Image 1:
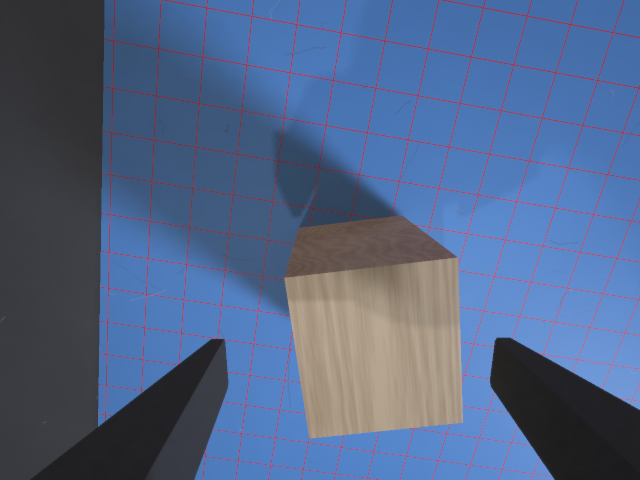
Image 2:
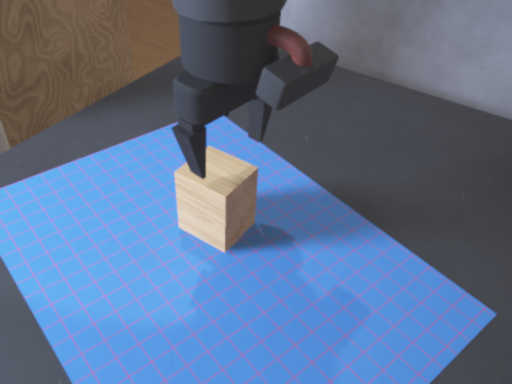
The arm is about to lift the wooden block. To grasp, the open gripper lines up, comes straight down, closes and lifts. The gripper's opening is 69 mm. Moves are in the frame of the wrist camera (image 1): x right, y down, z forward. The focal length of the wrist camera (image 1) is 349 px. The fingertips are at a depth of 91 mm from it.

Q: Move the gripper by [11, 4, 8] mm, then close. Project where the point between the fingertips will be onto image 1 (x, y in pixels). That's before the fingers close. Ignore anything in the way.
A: [393, 364]

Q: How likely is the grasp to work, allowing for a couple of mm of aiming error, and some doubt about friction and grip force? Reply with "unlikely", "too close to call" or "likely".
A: unlikely

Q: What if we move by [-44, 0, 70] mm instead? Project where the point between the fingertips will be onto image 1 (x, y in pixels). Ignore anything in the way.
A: [247, 308]

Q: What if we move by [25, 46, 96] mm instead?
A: [386, 385]

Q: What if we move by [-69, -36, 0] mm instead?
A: [94, 222]

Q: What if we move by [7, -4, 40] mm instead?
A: [365, 313]

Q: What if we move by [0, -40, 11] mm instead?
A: [355, 211]

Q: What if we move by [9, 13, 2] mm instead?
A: [391, 407]
